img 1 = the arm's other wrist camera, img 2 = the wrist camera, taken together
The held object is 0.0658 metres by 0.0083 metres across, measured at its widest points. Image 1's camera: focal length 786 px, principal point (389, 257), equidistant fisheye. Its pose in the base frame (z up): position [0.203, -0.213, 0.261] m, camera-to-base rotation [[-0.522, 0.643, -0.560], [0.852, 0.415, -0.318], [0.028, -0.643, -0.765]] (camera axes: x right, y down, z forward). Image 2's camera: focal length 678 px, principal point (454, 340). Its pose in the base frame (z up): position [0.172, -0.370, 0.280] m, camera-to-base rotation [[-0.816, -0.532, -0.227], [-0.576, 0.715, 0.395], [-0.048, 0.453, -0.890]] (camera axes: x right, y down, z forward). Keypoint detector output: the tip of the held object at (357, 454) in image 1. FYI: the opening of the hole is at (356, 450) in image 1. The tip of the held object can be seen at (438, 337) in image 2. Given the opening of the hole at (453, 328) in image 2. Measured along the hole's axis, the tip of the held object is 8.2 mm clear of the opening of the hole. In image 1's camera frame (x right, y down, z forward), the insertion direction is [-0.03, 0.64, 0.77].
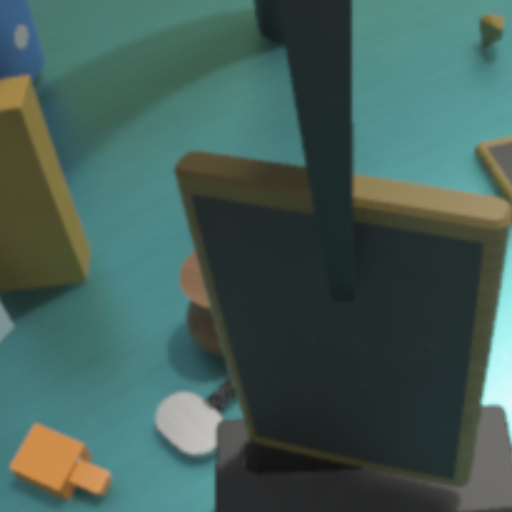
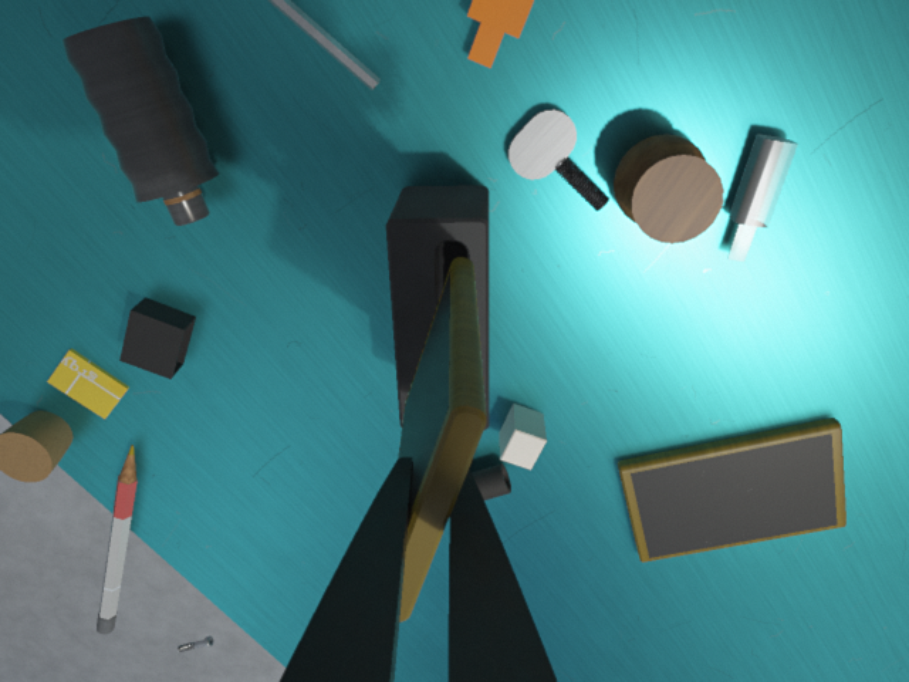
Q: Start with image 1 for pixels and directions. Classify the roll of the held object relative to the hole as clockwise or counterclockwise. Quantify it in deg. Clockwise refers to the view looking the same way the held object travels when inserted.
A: 19 degrees clockwise
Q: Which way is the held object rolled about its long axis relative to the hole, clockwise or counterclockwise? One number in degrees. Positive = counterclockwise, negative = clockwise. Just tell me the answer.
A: -19
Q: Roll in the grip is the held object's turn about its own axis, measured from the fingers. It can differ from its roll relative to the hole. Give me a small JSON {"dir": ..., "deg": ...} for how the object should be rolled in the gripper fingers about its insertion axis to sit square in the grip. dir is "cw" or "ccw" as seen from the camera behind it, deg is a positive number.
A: {"dir": "ccw", "deg": 17}
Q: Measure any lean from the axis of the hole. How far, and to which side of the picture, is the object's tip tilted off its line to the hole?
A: 2° to the right
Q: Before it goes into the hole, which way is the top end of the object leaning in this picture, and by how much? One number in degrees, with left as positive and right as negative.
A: 2°
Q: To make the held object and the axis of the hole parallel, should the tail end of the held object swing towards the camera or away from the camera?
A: towards
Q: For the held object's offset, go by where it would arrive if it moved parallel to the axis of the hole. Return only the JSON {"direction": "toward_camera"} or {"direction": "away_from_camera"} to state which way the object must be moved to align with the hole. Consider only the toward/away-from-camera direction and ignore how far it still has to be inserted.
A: {"direction": "away_from_camera"}
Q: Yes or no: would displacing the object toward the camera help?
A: No
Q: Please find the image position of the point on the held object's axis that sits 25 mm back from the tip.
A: (353, 409)
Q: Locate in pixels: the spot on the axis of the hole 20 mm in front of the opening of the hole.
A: (355, 419)
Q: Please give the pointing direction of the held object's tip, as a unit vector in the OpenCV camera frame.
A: [0.01, 0.68, 0.74]
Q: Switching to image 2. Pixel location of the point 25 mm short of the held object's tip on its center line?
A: (436, 368)
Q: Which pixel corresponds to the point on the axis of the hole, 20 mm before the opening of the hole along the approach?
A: (450, 352)
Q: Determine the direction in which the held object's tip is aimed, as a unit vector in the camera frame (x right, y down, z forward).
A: [0.00, -0.42, 0.91]
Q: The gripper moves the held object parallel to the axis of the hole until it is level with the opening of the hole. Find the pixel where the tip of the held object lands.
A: (439, 328)
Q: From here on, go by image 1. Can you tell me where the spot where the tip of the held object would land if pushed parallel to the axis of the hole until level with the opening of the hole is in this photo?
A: (357, 466)
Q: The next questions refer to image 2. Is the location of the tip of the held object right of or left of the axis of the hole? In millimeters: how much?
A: 5 mm left
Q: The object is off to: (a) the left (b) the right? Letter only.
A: a
